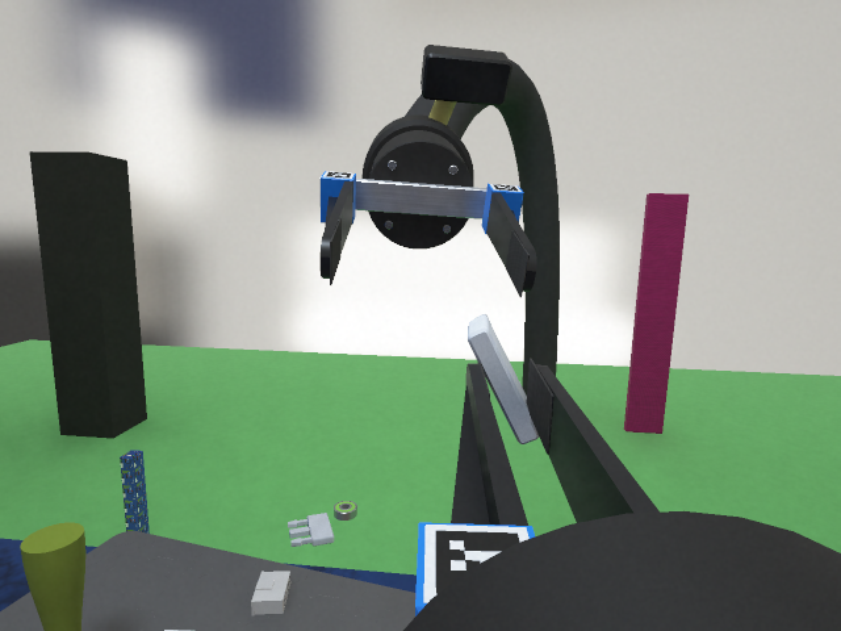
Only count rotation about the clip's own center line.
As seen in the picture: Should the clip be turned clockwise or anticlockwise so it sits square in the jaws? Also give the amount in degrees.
27.7° clockwise
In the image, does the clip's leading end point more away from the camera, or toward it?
away
